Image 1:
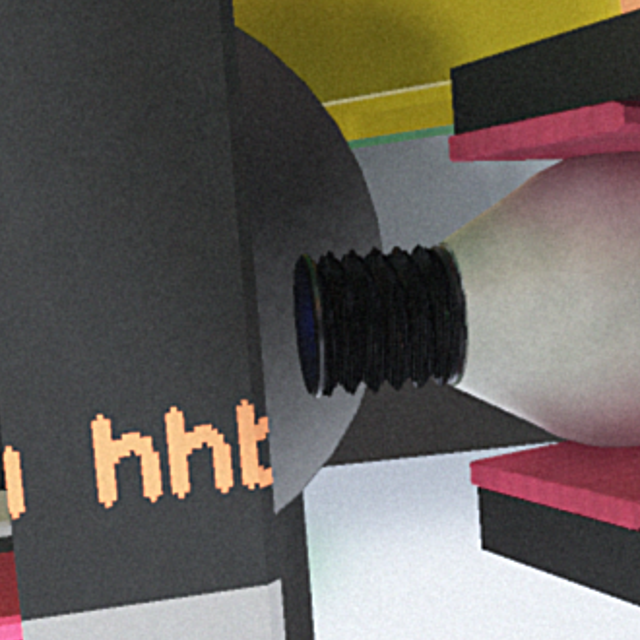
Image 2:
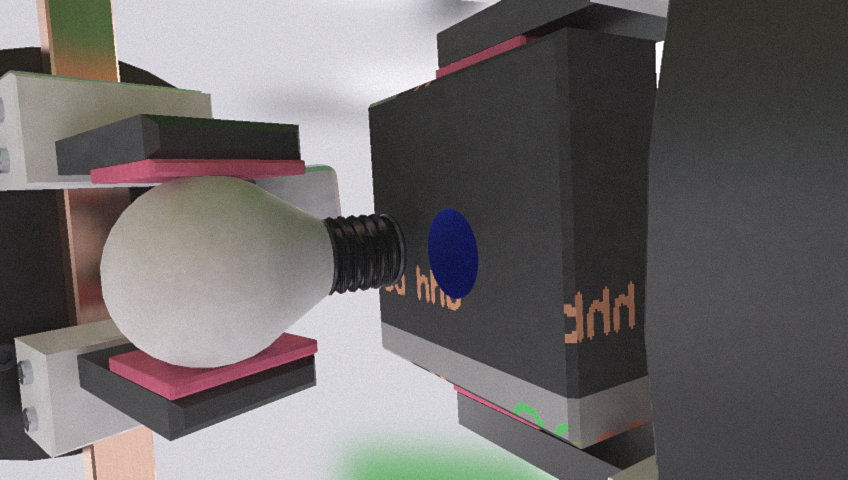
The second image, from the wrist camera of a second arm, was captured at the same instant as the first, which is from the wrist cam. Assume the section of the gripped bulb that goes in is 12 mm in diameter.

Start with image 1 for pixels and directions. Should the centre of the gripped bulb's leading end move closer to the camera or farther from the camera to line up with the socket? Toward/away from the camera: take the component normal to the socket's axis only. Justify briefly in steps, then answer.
Image 1: leading end at [303, 326], socket at [235, 328]
Image 2: leading end at [390, 249], socket at [451, 253]
Let g be the gap along the axis, d the offset away from image 1's camera, and s the offset downward in image 1
s ≈ 0.3 mm
In image 1 it looks 5.4 mm out along the axis: 1.0 g - 0.06 d = 5.4
In image 2 it looks 9.6 mm out along the axis: 0.84 g - 0.53 d + 0.12 s = 9.6
Solving: g = 4.8 mm, d = -10.5 mm
=> farther
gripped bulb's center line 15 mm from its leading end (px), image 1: [481, 310]
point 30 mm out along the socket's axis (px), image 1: [551, 301]
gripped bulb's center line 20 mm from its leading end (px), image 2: [264, 263]
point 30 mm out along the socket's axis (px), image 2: [242, 280]
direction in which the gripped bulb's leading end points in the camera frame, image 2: [0.85, -0.08, 0.51]
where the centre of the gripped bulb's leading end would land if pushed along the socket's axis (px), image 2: [415, 246]
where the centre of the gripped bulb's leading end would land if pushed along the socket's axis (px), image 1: [243, 331]
